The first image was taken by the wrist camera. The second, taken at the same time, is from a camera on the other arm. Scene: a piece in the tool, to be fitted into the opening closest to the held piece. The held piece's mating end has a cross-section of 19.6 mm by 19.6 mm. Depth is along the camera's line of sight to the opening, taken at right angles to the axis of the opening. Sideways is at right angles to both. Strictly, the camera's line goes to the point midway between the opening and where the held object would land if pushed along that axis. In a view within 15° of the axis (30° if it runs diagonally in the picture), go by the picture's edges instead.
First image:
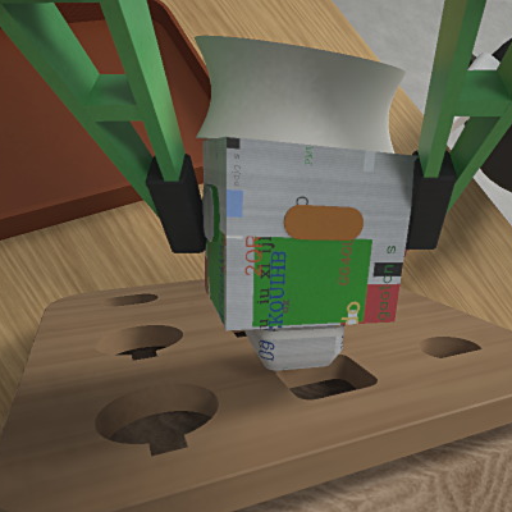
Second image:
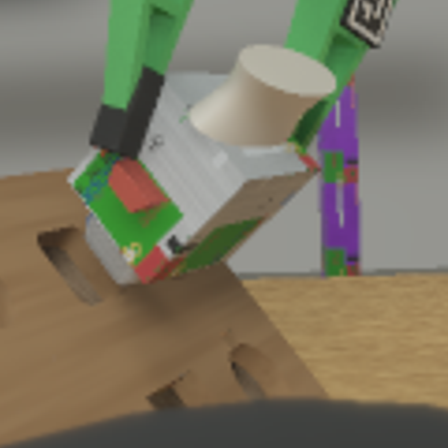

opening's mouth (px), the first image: (324, 374)
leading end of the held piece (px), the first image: (291, 355)
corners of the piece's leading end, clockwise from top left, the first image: (251, 345), (310, 341), (333, 365), (267, 371)
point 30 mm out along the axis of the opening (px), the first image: (323, 252)
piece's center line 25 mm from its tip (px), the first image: (297, 250)
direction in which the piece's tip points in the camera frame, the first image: [-0.08, 0.93, 0.36]
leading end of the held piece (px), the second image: (119, 255)
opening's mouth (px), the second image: (81, 264)
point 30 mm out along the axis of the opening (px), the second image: (167, 181)
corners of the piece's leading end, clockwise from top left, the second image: (80, 234), (119, 226), (156, 276), (119, 287)
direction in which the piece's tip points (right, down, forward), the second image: [-0.54, 0.64, 0.55]
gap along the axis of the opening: 5 mm
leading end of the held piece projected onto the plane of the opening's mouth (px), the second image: (104, 269)
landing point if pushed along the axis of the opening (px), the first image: (292, 375)
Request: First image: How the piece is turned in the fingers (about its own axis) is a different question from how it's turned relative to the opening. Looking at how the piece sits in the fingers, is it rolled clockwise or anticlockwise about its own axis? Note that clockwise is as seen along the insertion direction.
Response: anticlockwise
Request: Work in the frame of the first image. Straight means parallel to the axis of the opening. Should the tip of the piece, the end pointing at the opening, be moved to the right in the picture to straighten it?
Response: Yes
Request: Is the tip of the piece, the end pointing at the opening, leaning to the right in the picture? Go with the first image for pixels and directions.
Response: No
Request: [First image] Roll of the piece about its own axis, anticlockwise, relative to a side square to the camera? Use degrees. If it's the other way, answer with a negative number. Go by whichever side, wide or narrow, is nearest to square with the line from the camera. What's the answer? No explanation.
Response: 18.7
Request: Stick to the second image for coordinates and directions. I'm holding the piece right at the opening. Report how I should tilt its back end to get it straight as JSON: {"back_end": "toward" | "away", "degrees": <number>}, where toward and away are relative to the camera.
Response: {"back_end": "away", "degrees": 4.3}
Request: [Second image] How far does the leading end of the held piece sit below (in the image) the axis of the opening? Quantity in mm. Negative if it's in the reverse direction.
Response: 5
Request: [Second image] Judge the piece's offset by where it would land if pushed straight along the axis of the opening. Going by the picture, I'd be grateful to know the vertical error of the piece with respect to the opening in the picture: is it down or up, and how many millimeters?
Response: Down, 5 mm
